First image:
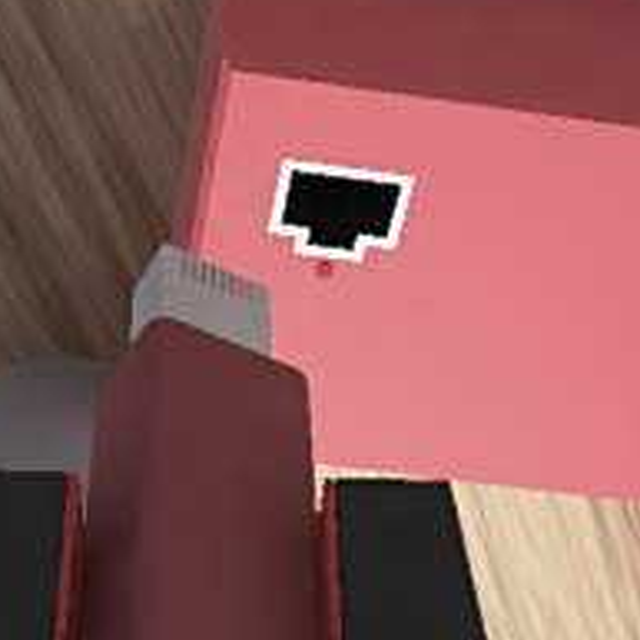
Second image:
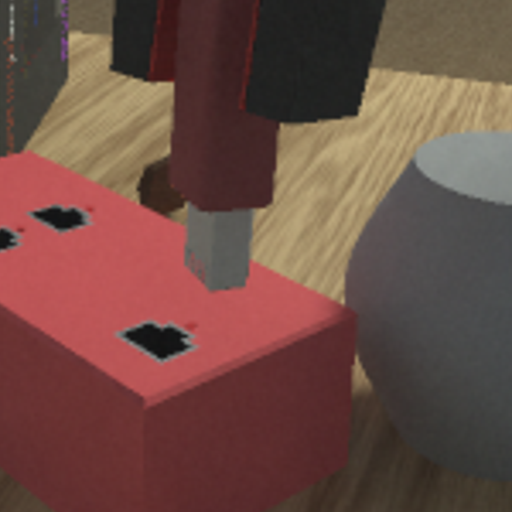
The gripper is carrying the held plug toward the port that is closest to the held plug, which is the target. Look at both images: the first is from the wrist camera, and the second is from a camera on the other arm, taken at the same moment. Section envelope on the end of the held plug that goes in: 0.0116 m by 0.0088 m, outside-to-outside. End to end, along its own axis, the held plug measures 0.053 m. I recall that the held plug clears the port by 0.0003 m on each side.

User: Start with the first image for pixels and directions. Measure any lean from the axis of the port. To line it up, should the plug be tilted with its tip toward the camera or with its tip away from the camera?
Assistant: Tilt it 3° with its tip away from the camera.
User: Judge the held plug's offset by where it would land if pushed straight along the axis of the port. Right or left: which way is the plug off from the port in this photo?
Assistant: It's off to the left.
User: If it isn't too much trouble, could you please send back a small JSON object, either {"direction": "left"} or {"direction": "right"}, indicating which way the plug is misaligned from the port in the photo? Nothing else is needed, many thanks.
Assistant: {"direction": "left"}
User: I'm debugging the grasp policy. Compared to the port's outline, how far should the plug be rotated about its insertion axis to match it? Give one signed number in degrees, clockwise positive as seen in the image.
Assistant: -19°
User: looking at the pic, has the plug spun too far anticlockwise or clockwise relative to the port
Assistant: clockwise
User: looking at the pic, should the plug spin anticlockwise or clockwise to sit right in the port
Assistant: anticlockwise
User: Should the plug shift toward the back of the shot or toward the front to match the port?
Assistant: Toward the back
